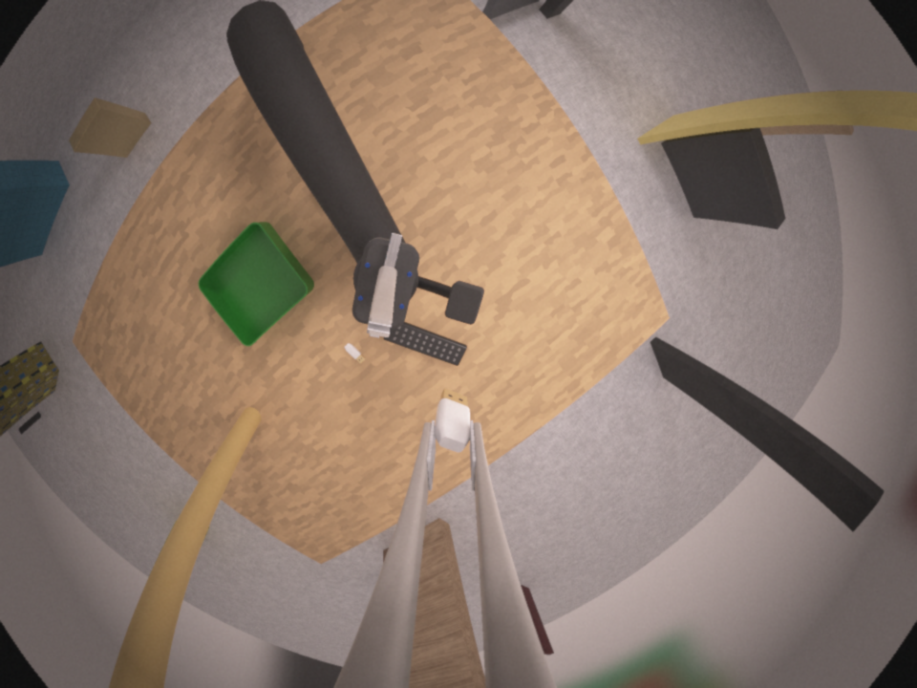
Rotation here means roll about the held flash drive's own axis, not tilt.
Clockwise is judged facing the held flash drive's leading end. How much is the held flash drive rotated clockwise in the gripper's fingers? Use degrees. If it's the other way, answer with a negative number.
-24
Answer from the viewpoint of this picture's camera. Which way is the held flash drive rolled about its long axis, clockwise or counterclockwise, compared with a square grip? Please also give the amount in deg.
Clockwise, 24 degrees
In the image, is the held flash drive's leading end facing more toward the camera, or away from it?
Away
